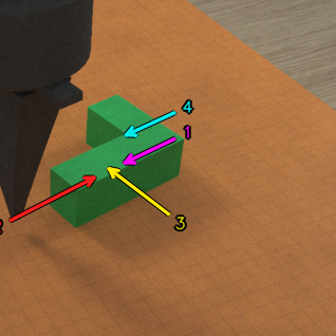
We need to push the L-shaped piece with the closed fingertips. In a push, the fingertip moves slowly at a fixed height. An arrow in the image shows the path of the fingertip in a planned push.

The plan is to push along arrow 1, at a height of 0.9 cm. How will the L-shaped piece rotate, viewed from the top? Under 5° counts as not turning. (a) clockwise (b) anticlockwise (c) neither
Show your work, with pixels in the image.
The push goes from (174, 139) to (125, 162).
In the image, it goes mostly left.
The center of mass is at (118, 159). Projected to the push's height, it's at (117, 166).
The push's line passes through the center of mass.
Pushing left, through the center of mass, slides it with almost no turn.
Answer: c
